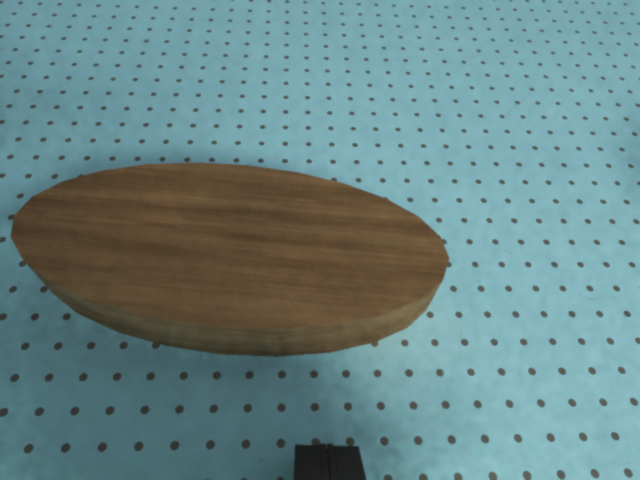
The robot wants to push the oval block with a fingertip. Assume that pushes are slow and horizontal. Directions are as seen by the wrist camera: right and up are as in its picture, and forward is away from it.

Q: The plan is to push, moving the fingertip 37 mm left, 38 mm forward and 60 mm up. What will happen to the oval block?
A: It slides along with almost no turn.

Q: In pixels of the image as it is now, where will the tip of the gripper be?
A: (228, 263)
